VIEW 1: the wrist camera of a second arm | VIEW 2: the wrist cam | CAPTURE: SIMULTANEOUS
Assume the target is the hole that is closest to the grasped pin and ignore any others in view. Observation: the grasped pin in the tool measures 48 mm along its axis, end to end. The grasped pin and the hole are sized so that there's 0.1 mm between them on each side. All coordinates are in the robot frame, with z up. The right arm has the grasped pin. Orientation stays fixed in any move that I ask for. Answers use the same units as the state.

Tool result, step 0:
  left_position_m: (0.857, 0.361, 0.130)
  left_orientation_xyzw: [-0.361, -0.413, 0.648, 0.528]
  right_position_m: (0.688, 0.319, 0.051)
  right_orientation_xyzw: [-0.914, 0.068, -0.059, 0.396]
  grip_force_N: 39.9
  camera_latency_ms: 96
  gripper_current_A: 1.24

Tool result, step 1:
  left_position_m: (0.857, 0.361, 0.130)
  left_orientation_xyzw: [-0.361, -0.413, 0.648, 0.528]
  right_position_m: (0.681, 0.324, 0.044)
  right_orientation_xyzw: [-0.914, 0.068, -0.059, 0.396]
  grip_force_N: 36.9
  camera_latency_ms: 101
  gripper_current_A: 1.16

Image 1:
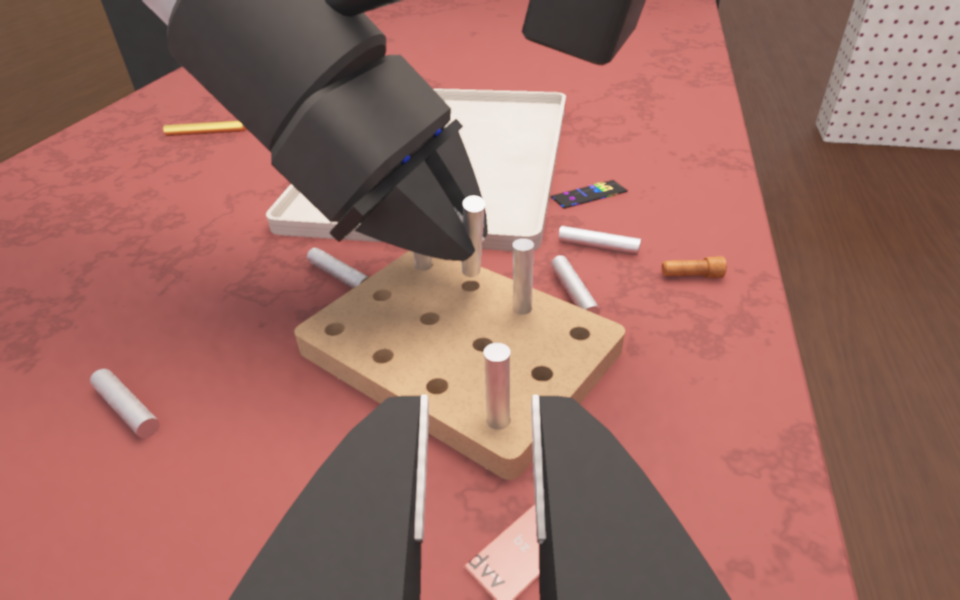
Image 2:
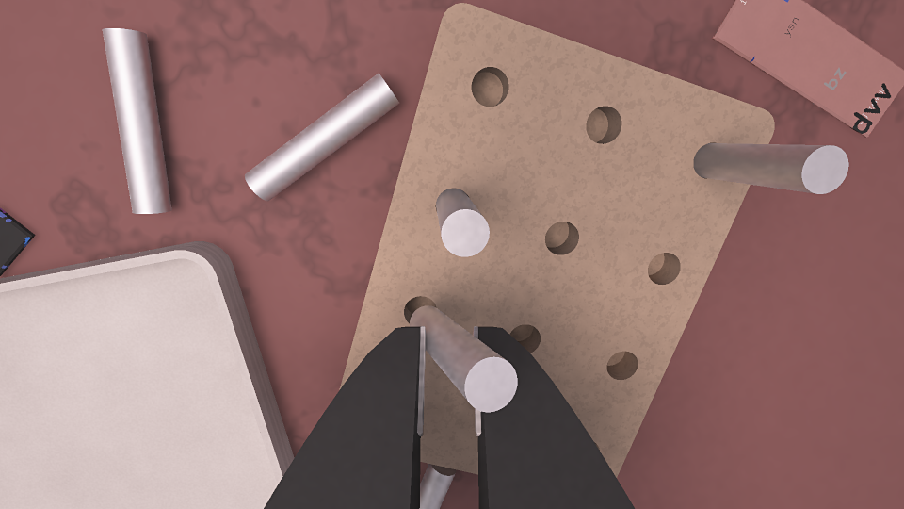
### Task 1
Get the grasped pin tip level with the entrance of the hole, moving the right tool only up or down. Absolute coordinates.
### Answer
(0.681, 0.324, 0.032)

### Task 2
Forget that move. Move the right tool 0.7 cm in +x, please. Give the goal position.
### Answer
(0.688, 0.324, 0.044)
